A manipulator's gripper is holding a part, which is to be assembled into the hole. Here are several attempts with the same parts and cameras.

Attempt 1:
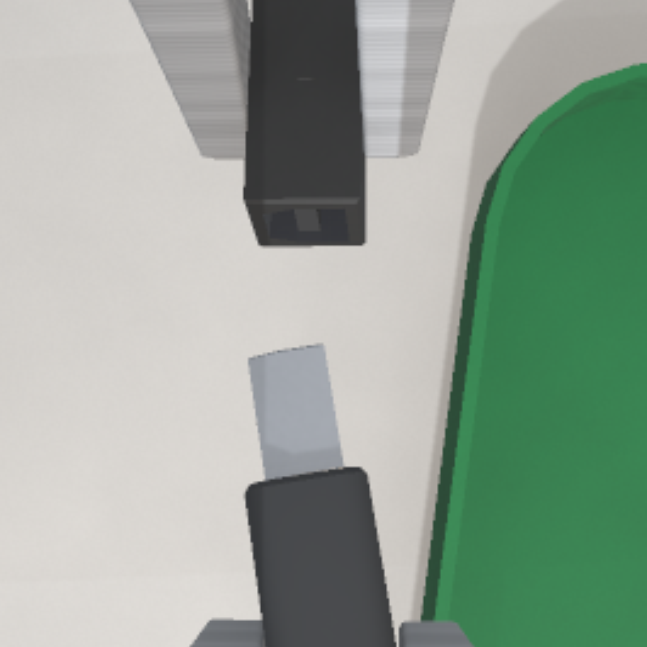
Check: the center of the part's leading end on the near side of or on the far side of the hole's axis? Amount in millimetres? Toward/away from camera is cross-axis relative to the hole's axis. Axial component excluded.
Far side, 3.4 mm
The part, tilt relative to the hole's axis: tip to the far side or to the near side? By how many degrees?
Near side, 2.5 degrees
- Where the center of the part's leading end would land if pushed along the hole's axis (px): (290, 238)
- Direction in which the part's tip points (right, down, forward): [-0.16, -0.95, 0.28]

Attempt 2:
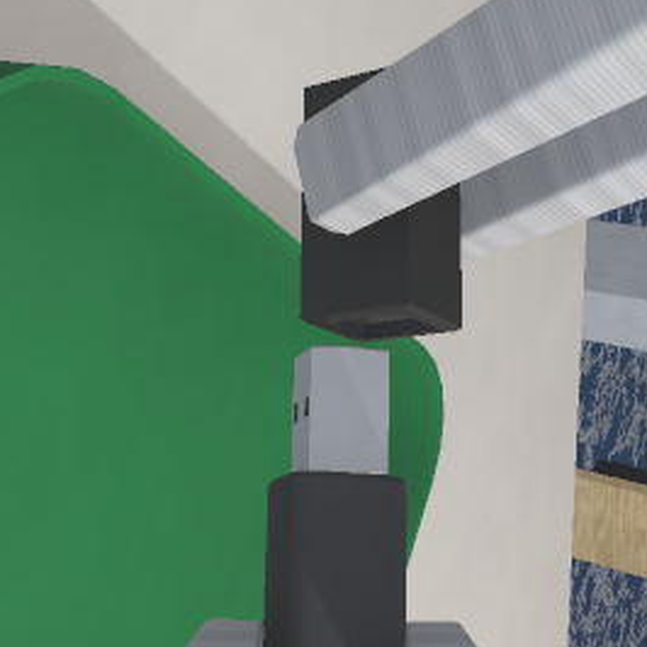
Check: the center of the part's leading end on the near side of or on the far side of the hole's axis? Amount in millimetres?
Far side, 1.9 mm
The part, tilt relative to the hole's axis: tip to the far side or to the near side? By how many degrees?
Far side, 0.9 degrees
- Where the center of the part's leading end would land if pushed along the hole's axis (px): (339, 331)
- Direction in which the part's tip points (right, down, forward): [0.02, -0.96, 0.28]

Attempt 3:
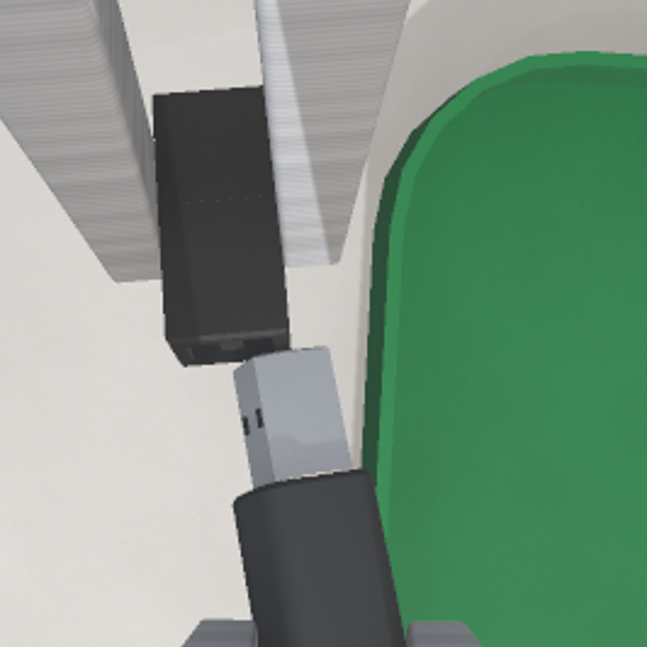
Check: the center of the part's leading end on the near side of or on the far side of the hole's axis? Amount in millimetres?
Far side, 2.4 mm
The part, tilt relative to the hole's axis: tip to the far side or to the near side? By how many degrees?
Near side, 0.2 degrees
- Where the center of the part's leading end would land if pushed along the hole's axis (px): (277, 353)
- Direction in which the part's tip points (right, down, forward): [-0.19, -0.95, 0.24]

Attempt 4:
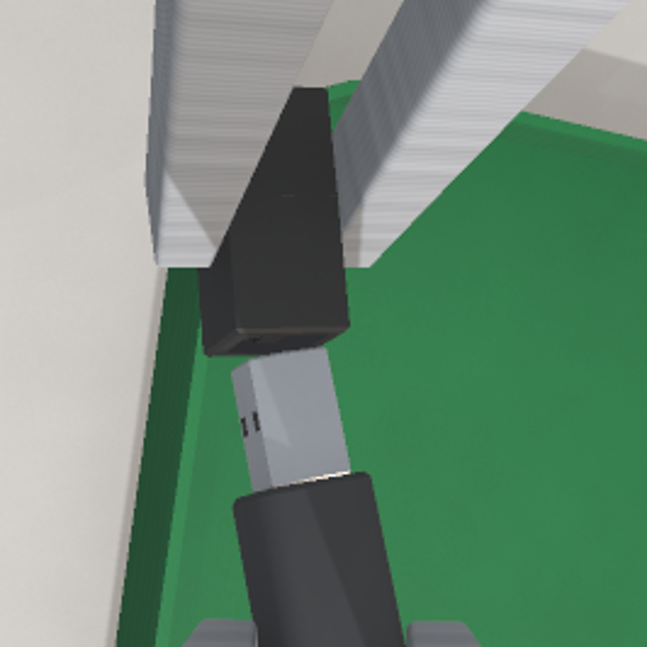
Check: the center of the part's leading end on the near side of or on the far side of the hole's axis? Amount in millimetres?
Near side, 0.1 mm
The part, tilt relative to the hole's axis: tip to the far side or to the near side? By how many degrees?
Near side, 1.8 degrees
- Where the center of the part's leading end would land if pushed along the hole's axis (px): (274, 344)
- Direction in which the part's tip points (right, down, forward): [-0.20, -0.96, 0.19]
